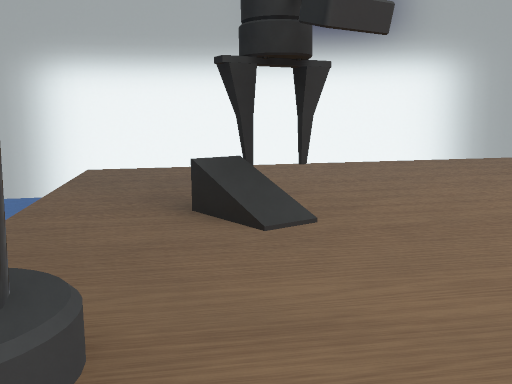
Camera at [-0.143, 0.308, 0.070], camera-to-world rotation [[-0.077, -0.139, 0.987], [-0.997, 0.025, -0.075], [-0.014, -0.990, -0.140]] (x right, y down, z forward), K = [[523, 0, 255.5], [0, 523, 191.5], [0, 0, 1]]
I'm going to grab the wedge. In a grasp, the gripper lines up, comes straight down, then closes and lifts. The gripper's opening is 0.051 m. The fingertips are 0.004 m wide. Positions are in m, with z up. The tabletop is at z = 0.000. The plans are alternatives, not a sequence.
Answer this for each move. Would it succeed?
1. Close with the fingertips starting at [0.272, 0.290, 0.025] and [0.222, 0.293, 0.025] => No.
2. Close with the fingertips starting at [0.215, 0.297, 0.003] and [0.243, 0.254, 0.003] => No.
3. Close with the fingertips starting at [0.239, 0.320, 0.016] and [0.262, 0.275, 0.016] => Yes.
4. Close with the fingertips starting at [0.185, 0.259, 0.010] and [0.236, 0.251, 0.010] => No.
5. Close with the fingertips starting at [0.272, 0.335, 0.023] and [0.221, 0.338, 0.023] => No.
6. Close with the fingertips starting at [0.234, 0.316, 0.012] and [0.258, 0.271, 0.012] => Yes.
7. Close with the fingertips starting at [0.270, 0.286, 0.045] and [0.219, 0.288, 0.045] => No.
